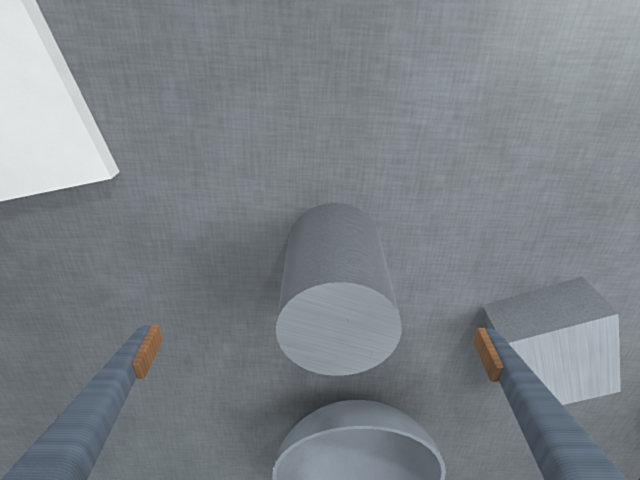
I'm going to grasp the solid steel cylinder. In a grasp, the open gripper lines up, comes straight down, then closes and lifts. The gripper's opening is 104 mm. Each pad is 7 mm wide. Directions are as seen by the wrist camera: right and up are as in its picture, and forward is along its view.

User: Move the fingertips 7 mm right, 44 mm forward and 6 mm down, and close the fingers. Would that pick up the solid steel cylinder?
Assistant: Yes
